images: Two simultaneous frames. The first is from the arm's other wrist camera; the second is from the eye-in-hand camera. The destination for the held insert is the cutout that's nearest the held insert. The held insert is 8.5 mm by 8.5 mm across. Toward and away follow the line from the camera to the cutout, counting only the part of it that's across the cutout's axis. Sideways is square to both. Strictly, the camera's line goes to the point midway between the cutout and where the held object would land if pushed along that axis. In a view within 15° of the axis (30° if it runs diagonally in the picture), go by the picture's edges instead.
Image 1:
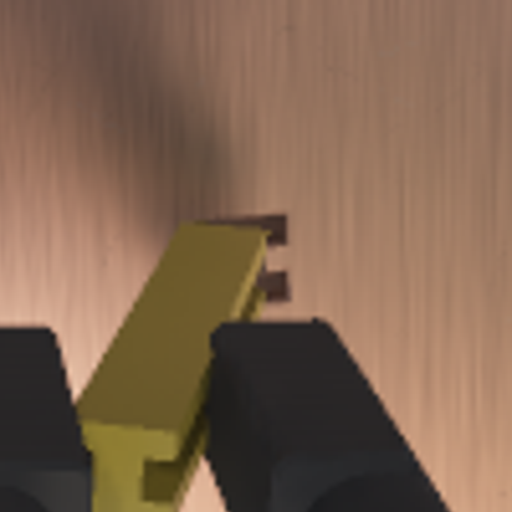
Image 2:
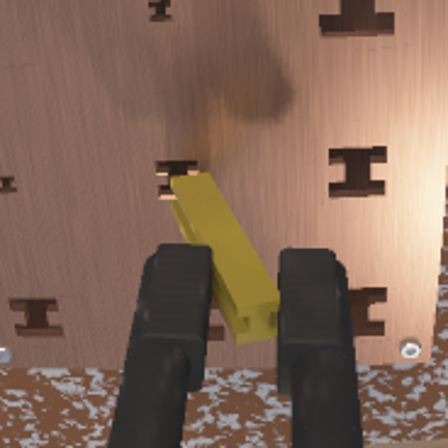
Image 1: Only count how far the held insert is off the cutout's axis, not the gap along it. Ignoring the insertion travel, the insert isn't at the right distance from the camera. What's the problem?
It's too close to the camera.
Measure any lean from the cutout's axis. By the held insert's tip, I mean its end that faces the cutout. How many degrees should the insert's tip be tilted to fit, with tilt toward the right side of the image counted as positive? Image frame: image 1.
-17°
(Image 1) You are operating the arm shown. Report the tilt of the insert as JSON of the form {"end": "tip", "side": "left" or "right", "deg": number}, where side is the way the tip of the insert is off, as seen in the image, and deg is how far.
{"end": "tip", "side": "right", "deg": 17}
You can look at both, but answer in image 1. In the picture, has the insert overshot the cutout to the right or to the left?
It has overshot to the left.
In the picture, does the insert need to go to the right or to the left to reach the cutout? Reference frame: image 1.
It needs to go to the right.
